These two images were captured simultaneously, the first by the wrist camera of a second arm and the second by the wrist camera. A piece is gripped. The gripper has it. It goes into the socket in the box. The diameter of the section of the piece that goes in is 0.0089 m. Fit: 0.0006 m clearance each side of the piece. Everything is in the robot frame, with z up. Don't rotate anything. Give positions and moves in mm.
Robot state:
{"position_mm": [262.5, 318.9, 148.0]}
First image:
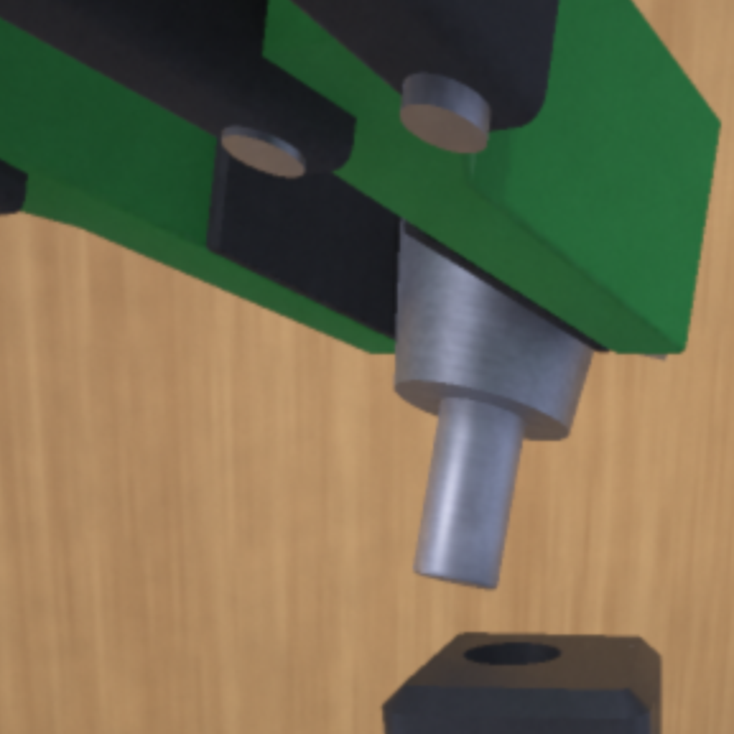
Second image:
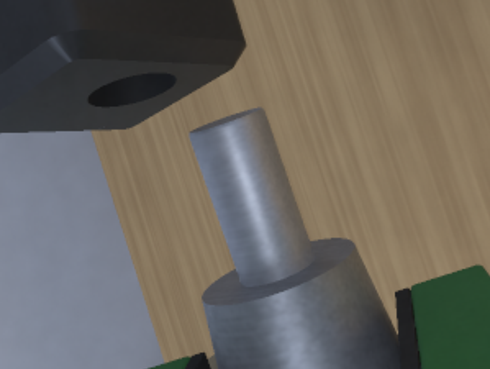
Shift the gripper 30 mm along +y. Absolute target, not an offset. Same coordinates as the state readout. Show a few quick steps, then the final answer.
Now at [262.5, 318.9, 148.0]
Move by [0.0, 30.0, 0.0]
x: 262.5 + 0.0 = 262.5
y: 318.9 + 30.0 = 348.9
z: 148.0 + 0.0 = 148.0
So: [262.5, 348.9, 148.0]
